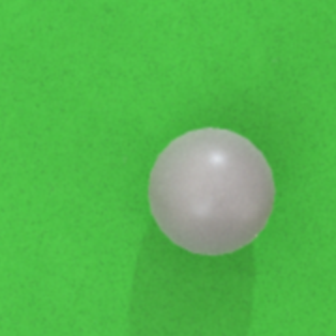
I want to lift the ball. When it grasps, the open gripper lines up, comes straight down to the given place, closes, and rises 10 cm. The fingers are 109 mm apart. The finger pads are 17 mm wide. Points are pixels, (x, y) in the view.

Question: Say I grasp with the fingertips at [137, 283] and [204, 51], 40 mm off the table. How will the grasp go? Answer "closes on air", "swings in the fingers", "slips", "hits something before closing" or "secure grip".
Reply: slips
